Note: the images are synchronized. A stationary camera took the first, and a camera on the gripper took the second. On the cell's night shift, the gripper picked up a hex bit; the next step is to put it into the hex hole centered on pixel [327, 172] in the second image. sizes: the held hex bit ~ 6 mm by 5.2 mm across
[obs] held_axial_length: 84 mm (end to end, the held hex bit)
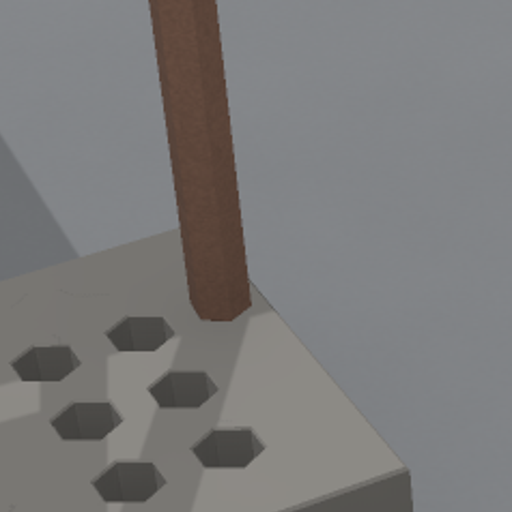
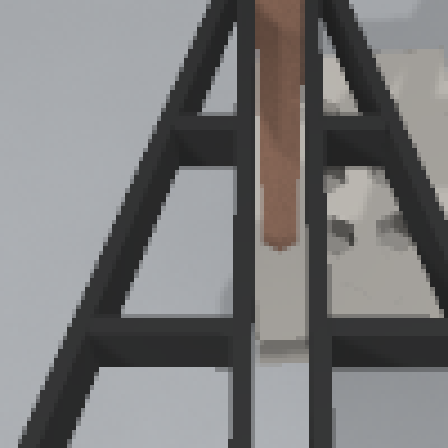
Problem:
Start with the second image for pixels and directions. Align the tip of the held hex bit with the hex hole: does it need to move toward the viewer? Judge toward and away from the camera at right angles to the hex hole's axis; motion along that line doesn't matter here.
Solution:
no
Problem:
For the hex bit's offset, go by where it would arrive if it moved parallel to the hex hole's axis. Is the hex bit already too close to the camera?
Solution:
Yes
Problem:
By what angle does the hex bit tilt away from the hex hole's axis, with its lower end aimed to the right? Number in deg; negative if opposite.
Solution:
0
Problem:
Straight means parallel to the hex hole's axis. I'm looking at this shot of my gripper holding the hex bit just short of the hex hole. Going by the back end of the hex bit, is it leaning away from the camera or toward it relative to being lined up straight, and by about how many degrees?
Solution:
Away from the camera, 3°
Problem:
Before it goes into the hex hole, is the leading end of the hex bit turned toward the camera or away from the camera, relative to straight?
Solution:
toward
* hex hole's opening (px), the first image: (183, 388)
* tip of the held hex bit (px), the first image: (221, 307)
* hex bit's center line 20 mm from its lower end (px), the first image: (198, 129)
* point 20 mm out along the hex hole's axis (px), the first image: (154, 203)
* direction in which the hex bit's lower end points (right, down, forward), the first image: [-0.02, 0.71, 0.70]
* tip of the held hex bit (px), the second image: (280, 235)
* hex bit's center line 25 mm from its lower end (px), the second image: (279, 153)
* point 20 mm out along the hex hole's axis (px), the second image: (332, 109)
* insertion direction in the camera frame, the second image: [0.04, 0.53, 0.85]
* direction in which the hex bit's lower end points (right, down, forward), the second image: [0.04, 0.57, 0.82]
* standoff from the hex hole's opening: 0.3 mm
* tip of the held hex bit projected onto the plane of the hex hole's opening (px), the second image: (280, 235)
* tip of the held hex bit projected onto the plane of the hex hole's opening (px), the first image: (221, 309)
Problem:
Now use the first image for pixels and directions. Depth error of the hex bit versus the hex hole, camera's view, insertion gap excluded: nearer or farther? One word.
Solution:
farther
